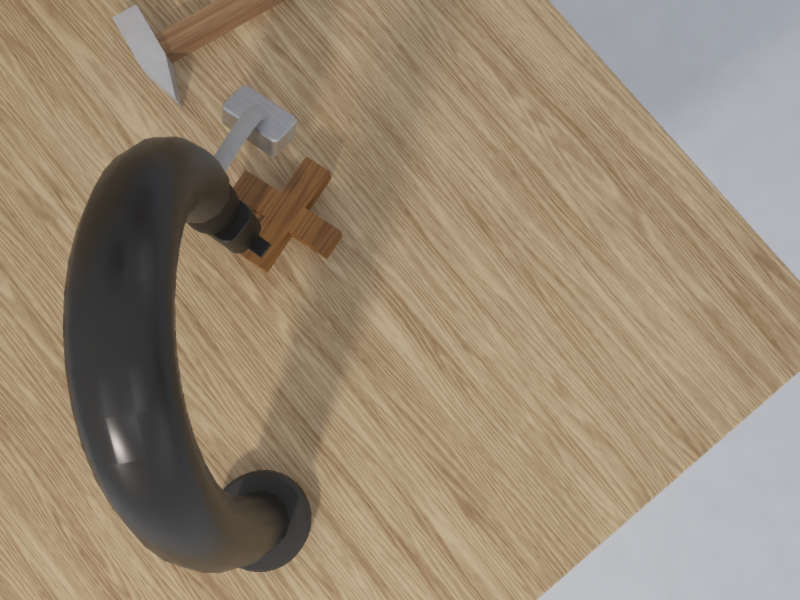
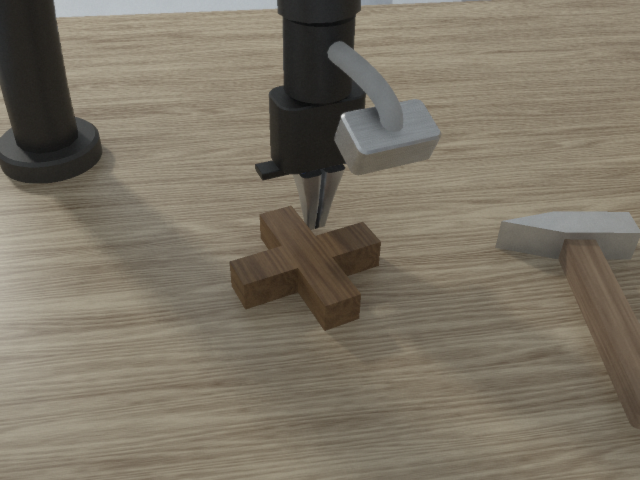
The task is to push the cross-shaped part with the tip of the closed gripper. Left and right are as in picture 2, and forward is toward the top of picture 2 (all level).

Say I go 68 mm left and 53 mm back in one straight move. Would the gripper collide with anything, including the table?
Yes
